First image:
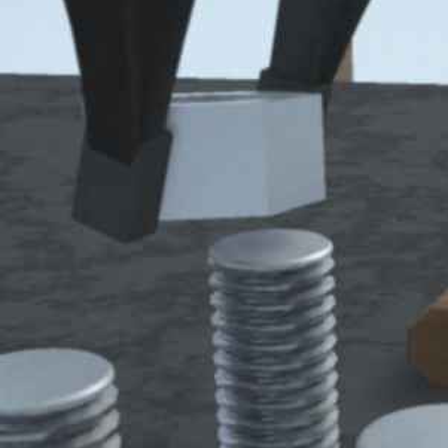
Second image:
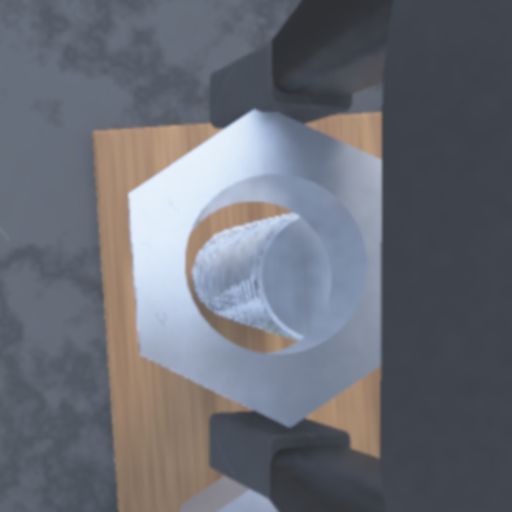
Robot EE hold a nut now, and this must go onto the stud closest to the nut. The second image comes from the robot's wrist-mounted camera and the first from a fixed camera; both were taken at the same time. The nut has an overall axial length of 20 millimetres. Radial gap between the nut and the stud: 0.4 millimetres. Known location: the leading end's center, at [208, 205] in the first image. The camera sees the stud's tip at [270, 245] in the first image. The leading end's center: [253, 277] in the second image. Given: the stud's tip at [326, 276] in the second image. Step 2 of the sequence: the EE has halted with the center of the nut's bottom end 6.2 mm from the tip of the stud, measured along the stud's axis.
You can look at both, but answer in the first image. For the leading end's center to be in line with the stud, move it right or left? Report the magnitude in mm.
right, 11.3 mm
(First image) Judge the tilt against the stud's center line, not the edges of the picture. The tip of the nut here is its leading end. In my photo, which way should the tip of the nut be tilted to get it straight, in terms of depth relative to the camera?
Away from the camera
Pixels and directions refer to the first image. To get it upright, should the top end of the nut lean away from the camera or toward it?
toward
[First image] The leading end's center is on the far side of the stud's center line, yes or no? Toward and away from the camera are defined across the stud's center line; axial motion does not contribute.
yes
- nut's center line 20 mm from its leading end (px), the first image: [203, 100]
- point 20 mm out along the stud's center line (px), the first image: [266, 140]
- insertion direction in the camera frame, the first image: [0.01, 0.97, 0.23]
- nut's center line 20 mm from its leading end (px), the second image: [275, 263]
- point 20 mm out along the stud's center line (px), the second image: [367, 276]
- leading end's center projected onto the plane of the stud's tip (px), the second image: [245, 276]
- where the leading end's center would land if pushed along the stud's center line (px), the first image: [210, 237]
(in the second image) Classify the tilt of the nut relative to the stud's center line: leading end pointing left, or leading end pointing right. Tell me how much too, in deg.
right, 3.8°
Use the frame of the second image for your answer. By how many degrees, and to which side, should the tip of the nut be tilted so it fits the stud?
3.8° to the left
